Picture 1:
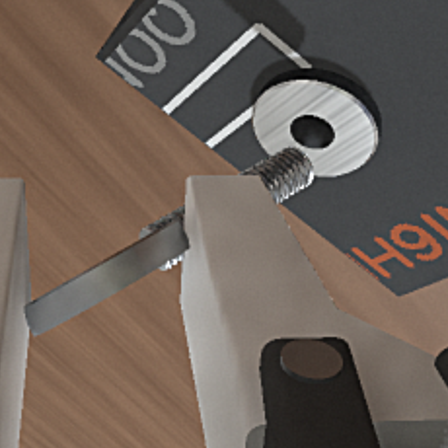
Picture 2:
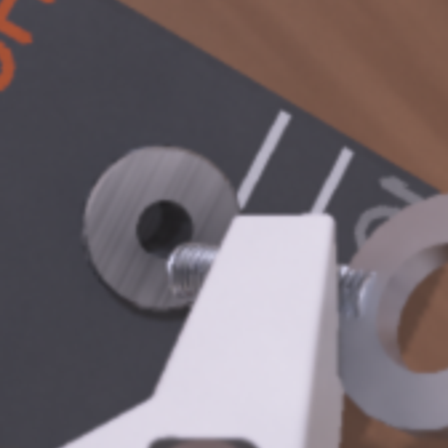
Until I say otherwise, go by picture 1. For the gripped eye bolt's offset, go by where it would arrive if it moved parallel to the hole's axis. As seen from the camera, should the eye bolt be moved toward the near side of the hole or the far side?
far

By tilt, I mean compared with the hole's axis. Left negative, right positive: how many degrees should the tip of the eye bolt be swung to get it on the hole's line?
-30.0°

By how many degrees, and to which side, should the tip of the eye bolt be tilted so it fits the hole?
30.0° to the left
